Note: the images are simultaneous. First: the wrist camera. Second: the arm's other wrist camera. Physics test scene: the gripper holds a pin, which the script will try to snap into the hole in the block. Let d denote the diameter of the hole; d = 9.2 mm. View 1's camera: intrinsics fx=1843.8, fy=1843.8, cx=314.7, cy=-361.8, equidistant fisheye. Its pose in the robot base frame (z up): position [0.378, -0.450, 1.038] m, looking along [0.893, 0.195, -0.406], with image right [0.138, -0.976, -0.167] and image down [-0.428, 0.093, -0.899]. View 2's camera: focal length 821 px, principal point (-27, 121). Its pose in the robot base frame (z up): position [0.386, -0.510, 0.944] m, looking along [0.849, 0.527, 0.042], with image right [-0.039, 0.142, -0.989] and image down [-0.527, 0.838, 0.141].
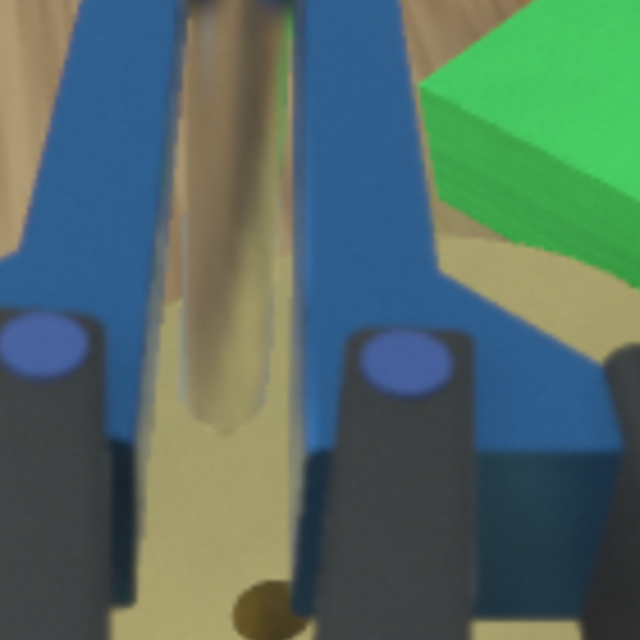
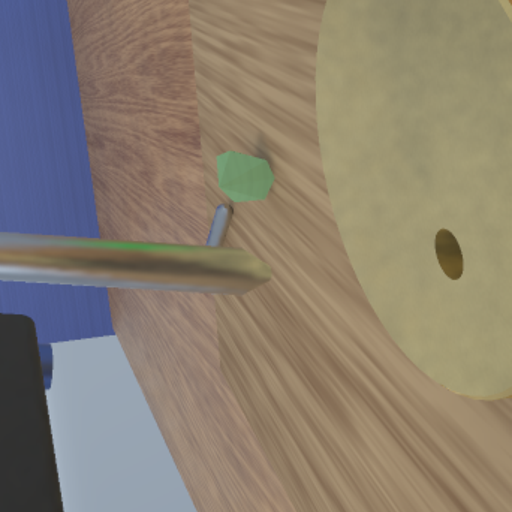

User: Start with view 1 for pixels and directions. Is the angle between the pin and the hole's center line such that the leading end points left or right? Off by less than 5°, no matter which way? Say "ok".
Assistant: Left

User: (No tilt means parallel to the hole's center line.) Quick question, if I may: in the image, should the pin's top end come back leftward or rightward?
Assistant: It should come back 13° leftward.

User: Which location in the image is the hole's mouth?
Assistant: (272, 612)

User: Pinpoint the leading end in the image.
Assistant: (222, 427)

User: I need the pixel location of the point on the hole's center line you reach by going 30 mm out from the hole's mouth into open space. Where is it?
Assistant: (217, 442)

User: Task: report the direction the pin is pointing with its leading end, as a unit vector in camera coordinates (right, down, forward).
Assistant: [-0.06, 0.92, 0.40]

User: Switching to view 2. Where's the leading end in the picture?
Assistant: (268, 273)

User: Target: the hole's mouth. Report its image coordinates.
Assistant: (448, 254)

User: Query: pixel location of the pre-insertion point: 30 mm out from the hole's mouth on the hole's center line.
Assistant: (280, 276)

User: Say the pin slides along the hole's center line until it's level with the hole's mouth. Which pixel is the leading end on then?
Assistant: (448, 249)

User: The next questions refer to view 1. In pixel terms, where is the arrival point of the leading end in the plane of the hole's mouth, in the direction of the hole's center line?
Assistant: (280, 610)

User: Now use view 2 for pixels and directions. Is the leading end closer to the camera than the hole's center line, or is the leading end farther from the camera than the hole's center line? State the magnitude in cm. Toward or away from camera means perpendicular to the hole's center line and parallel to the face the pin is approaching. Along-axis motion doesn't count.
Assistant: 0.04 cm closer

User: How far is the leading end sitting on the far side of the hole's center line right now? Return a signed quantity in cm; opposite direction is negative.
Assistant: -0.04
